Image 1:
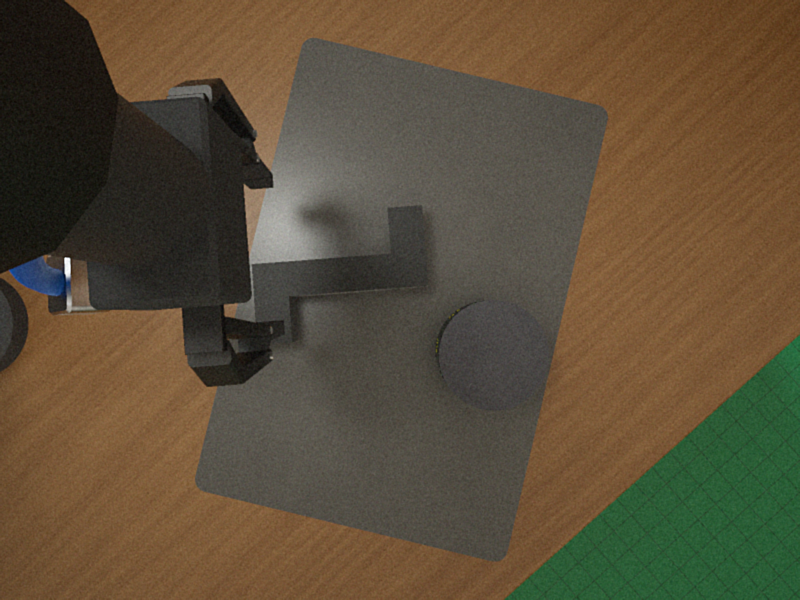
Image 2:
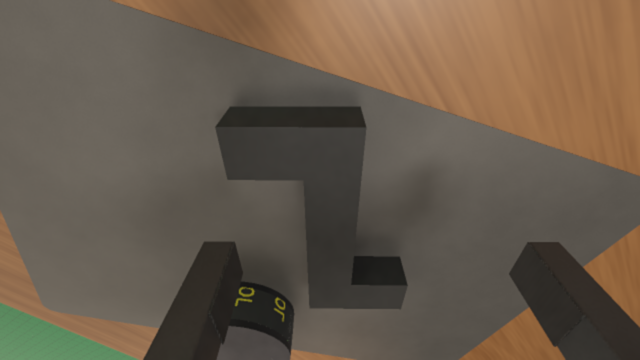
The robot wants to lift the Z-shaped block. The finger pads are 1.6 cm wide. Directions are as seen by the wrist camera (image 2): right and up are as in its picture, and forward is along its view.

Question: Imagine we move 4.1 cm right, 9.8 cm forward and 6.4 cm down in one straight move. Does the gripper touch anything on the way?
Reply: No

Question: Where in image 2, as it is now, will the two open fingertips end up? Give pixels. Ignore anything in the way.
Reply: (340, 313) and (478, 314)
